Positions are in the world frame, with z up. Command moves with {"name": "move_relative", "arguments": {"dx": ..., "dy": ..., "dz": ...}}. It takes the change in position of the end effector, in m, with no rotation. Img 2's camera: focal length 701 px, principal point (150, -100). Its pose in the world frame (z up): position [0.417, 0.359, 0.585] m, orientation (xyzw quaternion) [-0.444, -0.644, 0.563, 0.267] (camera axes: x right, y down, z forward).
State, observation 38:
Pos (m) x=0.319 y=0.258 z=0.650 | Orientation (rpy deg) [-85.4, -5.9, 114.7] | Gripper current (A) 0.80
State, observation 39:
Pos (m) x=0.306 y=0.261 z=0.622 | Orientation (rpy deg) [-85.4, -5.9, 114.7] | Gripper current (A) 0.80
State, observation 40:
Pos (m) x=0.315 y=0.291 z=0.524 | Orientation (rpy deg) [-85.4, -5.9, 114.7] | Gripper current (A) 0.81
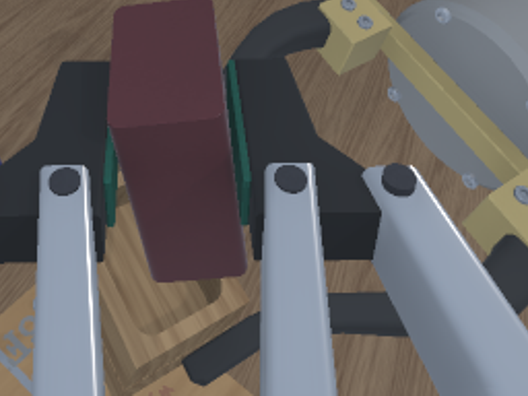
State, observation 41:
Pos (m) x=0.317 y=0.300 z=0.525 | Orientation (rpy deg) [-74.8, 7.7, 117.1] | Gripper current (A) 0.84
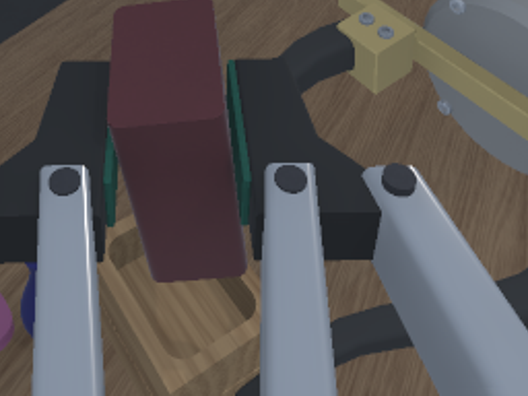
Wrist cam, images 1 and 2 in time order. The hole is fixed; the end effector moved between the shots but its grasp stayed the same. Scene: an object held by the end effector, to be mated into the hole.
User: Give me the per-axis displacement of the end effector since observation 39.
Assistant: x=0.011 y=0.039 z=-0.097
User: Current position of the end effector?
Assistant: x=0.317 y=0.300 z=0.525
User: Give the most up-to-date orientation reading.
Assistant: [-74.8, 7.7, 117.1]
